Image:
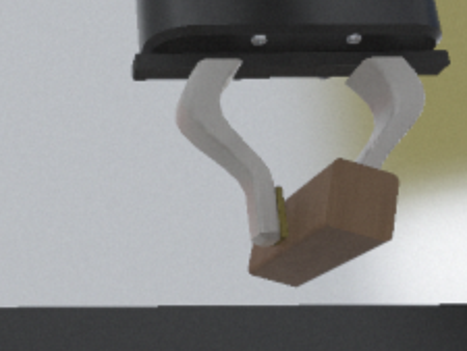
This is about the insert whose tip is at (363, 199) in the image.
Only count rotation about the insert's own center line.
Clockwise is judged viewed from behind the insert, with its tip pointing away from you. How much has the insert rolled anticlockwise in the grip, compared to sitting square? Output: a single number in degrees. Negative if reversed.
18
